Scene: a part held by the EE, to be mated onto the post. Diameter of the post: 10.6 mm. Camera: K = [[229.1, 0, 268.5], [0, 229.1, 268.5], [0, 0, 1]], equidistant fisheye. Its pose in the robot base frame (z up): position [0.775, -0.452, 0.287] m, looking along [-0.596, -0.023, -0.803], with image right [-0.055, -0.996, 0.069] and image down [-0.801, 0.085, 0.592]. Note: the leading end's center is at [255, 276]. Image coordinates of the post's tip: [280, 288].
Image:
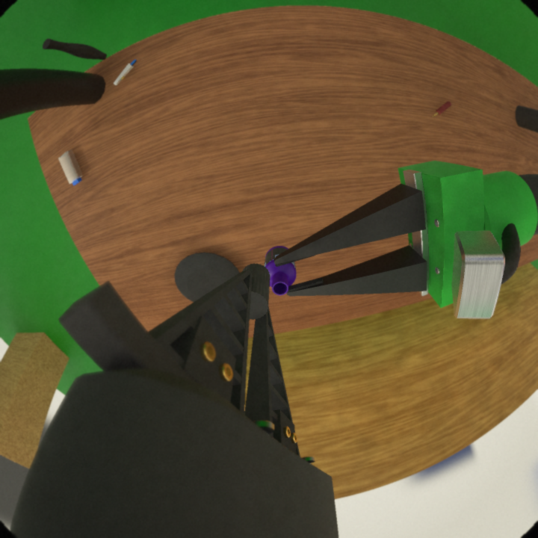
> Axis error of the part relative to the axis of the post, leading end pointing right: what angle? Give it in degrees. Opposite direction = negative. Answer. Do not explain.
0
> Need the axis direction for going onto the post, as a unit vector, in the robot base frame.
[-0.16, -0.09, -0.98]
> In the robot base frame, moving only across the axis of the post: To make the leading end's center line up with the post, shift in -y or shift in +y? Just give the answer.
-y
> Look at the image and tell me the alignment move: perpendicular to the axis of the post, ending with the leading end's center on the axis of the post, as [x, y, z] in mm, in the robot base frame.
[-11.9, -14.3, 3.2]
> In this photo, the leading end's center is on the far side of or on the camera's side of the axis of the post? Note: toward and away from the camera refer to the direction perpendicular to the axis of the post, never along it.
Camera's side
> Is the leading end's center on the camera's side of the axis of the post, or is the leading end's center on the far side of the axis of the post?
Camera's side
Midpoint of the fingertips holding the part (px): [254, 289]
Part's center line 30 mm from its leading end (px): [250, 306]
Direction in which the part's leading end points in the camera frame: [0.03, -0.46, 0.89]
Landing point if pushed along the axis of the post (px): [256, 272]
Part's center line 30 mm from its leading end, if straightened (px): [250, 306]
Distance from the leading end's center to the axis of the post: 18.8 mm
